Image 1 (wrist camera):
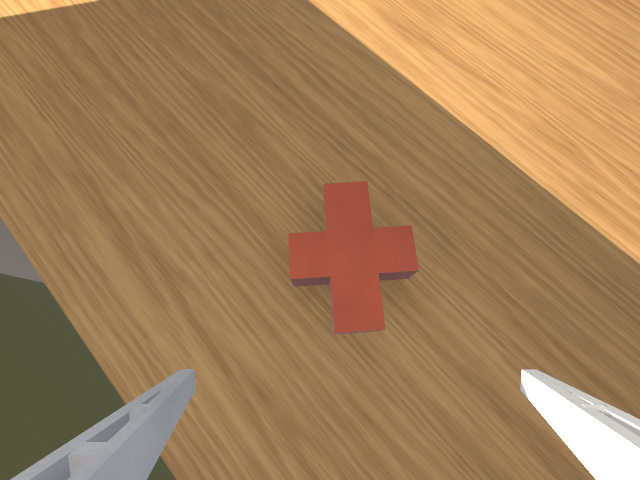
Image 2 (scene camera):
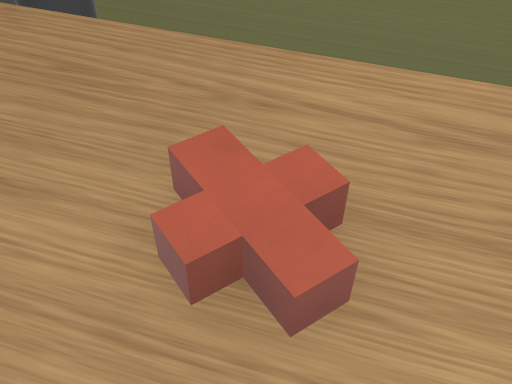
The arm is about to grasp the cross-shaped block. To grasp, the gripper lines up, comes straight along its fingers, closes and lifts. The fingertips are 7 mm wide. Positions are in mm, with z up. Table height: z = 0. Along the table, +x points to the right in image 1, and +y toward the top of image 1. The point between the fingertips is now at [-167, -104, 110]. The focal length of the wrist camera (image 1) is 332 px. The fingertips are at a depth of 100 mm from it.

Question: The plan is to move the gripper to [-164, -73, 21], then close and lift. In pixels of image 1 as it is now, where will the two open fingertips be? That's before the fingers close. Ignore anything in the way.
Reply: [262, 308] and [430, 308]

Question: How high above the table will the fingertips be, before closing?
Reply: 21 mm

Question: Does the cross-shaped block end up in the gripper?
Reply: Yes

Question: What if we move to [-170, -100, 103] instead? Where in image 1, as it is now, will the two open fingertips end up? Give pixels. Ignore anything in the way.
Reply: [194, 363] and [494, 363]

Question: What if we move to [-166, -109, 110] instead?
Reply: [195, 398] and [526, 399]

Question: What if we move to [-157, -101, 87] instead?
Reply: [246, 366] and [510, 366]

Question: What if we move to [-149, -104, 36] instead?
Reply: [283, 364] and [473, 364]

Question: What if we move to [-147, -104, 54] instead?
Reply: [281, 367] and [494, 367]

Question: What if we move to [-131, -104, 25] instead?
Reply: [318, 363] and [499, 363]
